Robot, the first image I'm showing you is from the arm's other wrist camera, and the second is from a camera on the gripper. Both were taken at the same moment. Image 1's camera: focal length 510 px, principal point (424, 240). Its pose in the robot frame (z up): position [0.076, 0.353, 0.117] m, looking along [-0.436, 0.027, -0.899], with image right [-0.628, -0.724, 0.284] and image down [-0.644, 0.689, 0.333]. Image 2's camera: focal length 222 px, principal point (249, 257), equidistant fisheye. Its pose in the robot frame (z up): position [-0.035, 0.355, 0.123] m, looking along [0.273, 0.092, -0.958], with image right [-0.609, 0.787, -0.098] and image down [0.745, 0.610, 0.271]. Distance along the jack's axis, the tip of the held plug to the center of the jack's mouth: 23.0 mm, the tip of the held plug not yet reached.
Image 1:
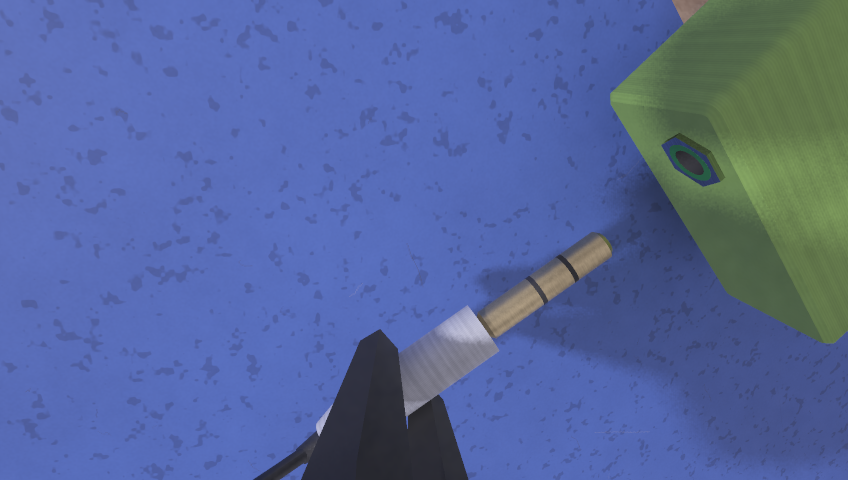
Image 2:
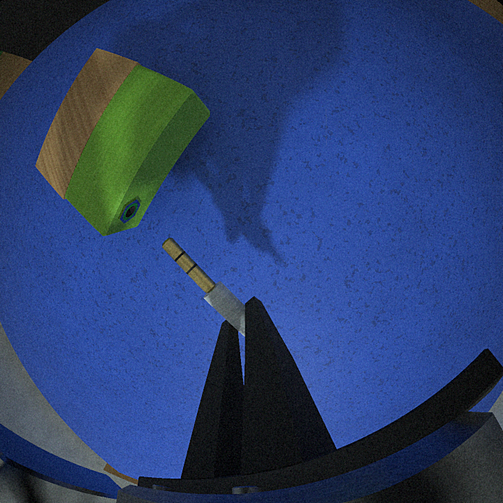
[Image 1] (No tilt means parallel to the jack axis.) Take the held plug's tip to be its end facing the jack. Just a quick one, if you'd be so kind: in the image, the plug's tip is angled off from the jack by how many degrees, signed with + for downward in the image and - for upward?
+8°
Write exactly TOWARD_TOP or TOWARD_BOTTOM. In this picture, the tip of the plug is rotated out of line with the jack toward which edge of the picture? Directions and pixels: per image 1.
TOWARD_BOTTOM
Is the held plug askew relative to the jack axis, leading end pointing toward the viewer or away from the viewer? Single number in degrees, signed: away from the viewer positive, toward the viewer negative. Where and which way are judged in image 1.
6
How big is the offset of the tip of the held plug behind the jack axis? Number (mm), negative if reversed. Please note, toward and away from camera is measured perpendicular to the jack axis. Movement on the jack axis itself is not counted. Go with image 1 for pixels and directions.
0
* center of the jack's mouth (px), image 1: (689, 162)
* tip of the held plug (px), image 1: (604, 242)
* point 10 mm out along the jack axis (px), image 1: (652, 197)
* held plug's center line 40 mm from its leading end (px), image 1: (441, 356)
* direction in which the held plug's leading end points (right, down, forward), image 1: [0.82, -0.57, 0.04]
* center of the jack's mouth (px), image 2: (130, 211)
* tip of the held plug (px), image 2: (165, 241)
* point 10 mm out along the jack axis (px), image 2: (145, 224)
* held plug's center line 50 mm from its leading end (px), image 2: (242, 319)
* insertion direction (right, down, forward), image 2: [-0.79, -0.61, -0.09]
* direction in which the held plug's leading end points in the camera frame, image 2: [-0.68, -0.72, -0.15]
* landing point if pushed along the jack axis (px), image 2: (130, 211)
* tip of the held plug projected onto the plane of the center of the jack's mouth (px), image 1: (689, 162)
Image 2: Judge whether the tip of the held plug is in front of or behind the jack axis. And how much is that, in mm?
0 mm
